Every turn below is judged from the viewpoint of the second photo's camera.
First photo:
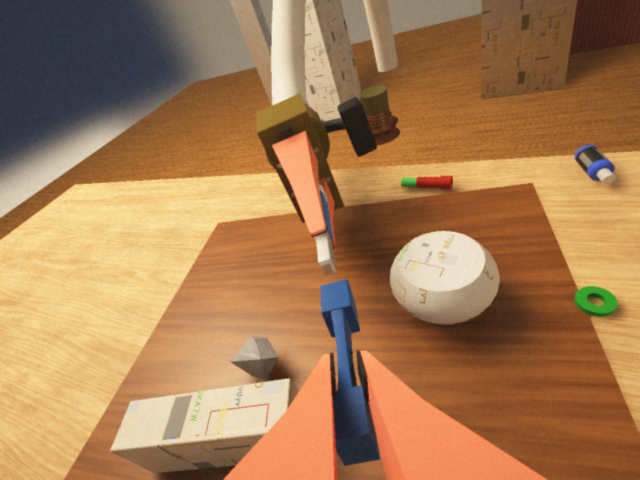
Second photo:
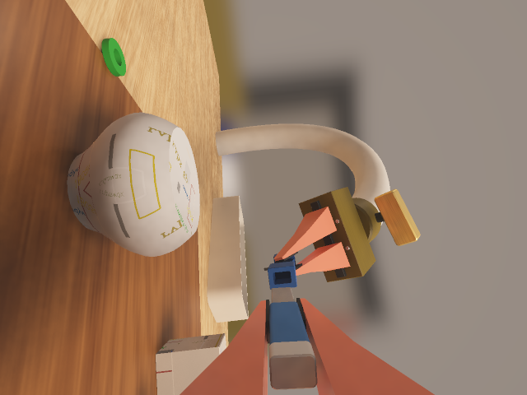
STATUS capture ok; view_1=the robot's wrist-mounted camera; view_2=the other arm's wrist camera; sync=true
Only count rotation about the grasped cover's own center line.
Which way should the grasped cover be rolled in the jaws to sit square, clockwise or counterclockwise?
counterclockwise
